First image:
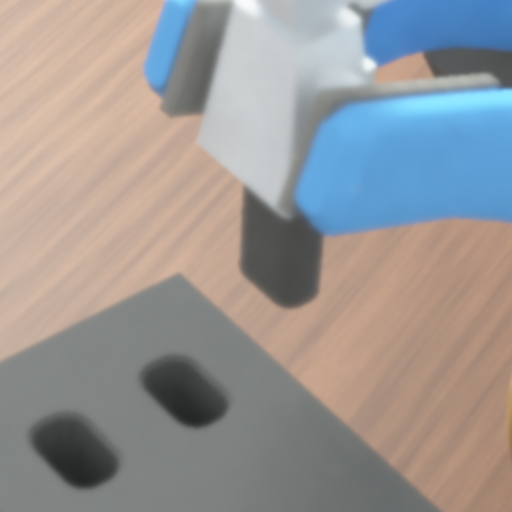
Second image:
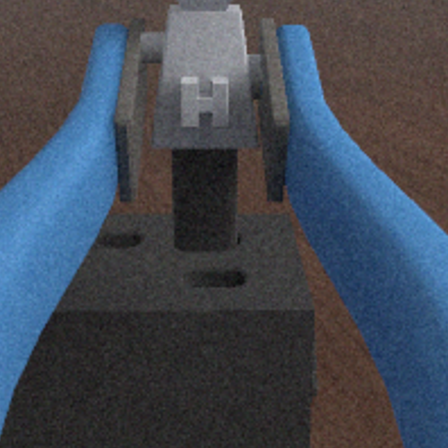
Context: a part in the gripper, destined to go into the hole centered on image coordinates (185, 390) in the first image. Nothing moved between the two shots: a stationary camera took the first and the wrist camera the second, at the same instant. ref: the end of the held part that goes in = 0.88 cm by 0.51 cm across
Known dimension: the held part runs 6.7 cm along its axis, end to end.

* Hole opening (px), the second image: [213, 276]
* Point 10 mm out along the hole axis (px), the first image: [188, 317]
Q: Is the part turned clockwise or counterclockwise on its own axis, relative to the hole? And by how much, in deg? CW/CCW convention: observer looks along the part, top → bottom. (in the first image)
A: 0°
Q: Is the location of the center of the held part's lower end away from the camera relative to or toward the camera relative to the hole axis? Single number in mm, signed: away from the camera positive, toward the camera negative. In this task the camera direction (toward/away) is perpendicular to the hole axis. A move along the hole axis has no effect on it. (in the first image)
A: 5
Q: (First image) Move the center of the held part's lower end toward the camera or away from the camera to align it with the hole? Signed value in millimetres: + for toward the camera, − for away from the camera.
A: 5
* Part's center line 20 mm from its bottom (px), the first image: [289, 120]
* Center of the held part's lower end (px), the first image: [278, 280]
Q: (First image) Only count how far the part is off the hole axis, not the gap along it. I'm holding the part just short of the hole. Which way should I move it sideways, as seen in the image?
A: Left.
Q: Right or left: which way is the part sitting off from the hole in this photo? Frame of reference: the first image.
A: right
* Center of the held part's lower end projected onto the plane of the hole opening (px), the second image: [204, 311]
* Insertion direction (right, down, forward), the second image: [0.00, 0.97, 0.23]
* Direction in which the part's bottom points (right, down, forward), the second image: [0.00, 0.97, 0.23]
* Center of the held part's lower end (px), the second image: [204, 243]
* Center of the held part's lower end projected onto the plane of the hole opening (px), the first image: [273, 355]
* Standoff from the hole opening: 10 mm
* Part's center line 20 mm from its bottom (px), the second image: [204, 103]
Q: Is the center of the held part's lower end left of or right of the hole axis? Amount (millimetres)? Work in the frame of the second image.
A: 1 mm left
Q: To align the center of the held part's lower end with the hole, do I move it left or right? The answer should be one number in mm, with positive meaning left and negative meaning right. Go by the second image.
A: -1
